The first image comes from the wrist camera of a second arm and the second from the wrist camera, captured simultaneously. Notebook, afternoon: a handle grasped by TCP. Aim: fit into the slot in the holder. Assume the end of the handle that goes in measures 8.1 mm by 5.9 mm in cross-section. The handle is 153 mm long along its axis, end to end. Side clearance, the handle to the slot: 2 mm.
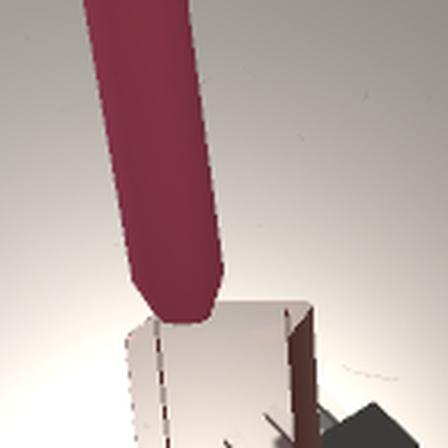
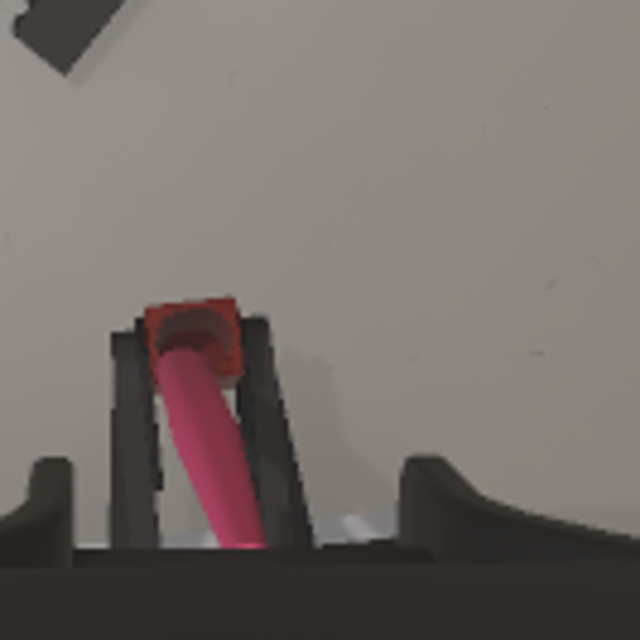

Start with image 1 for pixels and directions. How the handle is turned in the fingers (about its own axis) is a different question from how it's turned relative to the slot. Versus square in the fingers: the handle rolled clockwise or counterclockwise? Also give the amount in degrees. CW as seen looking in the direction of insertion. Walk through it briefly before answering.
Across its leading end, its midline runs from (158, 312) to (209, 316)
Square in the fingers, that would run from (158, 312) to (209, 316)
So it's rolled about 0°
=> 0°

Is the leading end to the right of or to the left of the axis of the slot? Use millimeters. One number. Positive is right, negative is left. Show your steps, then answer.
Leading end at (184, 314), slot at (222, 317)
Gap along the axis ≈ 1.4 mm
Pushed straight in, it lands at (185, 329)
Its miss has a component of 37.9 px left
Scale that way ≈ 11.4 px/mm
Offset = 37.9 / 11.4 = 3.3 mm
=> -3.3

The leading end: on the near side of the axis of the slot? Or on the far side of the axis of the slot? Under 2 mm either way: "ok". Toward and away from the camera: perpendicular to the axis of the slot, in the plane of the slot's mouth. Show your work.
Leading end at (184, 314), slot at (222, 317)
Gap along the axis ≈ 1.4 mm
Pushed straight in, it lands at (185, 329)
Its miss has a component of 8.4 px to the near side
Scale that way ≈ 2.98 px/mm
Offset = 8.4 / 2.98 = 2.8 mm
=> near side

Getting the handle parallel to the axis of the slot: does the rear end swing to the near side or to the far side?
far side

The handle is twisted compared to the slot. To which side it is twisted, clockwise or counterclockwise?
Clockwise

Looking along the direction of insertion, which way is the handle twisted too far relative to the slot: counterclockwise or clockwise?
clockwise

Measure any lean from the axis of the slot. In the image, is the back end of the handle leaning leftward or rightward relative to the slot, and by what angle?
Leftward, 3°

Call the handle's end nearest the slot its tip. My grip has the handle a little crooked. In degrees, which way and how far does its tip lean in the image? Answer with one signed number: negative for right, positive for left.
-3°
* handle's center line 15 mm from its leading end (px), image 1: (160, 159)
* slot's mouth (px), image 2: (193, 340)
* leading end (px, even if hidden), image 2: (181, 365)
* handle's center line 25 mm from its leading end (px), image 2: (191, 391)
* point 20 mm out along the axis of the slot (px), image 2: (195, 327)
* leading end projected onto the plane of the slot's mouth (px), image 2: (181, 365)
